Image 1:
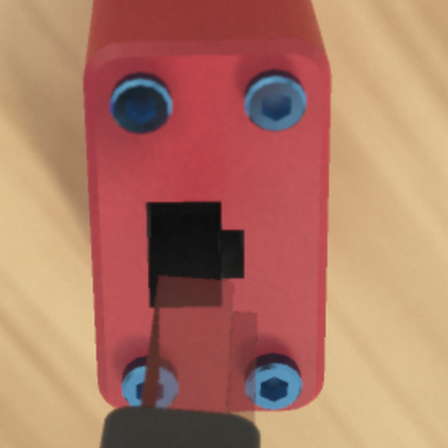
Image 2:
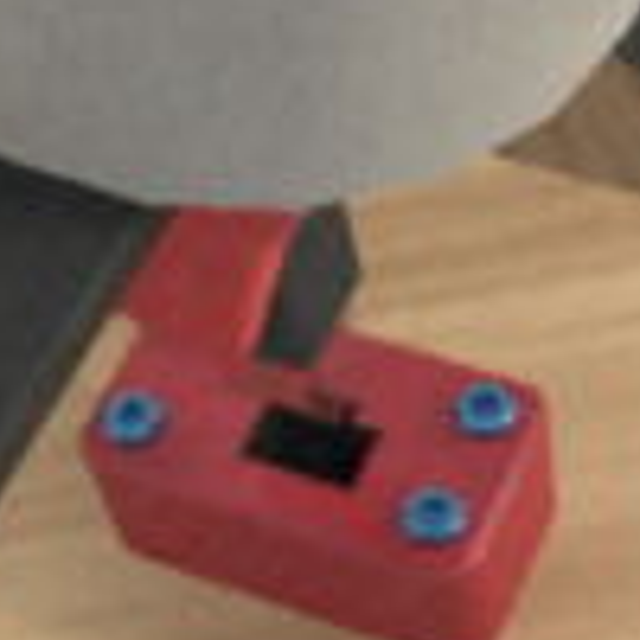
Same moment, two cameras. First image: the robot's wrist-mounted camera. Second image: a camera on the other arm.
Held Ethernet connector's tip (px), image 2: [297, 378]

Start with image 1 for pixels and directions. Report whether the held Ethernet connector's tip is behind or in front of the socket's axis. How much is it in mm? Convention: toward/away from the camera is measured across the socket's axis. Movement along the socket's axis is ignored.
0.1 mm in front
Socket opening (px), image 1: [184, 255]
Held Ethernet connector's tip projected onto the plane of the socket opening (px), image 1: [192, 254]

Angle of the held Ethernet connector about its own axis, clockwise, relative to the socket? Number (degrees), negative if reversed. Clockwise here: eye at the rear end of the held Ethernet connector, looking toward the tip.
+1
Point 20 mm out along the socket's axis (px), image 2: [277, 323]

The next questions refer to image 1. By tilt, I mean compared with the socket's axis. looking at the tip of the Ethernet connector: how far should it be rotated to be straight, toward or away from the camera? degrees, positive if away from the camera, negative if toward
+2°
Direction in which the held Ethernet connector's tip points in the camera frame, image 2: [0.02, 0.38, 0.92]
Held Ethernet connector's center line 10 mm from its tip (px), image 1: [187, 420]
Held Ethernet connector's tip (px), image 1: [195, 328]

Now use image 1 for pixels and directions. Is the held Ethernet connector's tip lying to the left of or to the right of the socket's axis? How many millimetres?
0.8 mm right

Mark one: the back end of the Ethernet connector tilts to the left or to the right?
left
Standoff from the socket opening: 10.2 mm
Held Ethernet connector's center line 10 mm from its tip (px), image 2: [279, 325]
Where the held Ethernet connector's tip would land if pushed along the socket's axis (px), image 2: [312, 436]
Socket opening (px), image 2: [309, 443]
